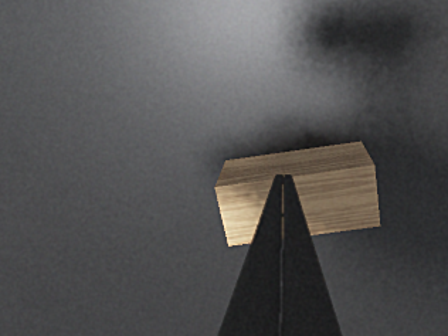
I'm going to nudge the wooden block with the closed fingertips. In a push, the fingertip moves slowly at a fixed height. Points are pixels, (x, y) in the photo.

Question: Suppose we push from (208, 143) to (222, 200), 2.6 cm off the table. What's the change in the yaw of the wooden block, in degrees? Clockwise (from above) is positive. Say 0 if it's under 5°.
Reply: -15
